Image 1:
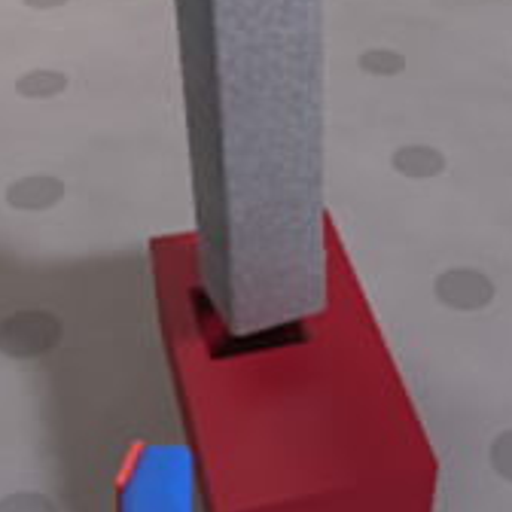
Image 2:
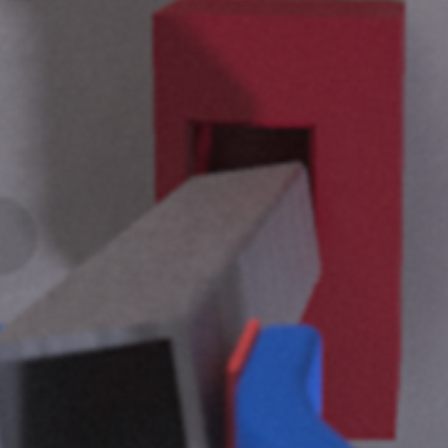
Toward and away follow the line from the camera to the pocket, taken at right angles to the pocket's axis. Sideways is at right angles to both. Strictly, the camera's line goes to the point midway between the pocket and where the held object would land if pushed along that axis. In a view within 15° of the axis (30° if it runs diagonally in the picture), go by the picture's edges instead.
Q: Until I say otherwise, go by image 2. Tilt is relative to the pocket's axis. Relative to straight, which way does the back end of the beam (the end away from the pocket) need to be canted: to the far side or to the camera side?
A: Far side

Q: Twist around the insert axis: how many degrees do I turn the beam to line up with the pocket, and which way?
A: 9°, clockwise

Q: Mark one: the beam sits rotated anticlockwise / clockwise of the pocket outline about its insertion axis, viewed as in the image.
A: anticlockwise

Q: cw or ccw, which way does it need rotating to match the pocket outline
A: cw

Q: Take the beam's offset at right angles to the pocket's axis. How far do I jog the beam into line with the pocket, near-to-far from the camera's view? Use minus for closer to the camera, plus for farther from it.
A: -3.6 mm

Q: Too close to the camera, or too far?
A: Too far.

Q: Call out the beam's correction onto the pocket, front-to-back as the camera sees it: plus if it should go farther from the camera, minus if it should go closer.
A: -3.6 mm

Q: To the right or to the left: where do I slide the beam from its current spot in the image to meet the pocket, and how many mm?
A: To the left, 4.2 mm

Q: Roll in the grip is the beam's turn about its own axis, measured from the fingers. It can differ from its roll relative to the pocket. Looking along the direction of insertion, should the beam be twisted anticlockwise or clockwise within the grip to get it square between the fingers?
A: clockwise

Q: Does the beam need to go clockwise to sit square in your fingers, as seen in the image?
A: Yes
